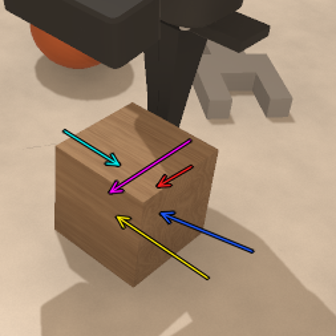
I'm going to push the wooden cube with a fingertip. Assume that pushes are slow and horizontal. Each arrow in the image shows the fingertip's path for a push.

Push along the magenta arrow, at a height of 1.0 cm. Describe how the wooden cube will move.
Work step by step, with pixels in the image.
The push goes from [189, 140] to [110, 192].
In the image, it goes mostly left.
The center of mass is at [132, 191]. Projected to the push's height, it's at [130, 217].
The push's line passes above the center of mass.
Pushing left, above the center of mass, turns it counterclockwise.
Answer: It slides, and turns counterclockwise by about 25° (seen from above).
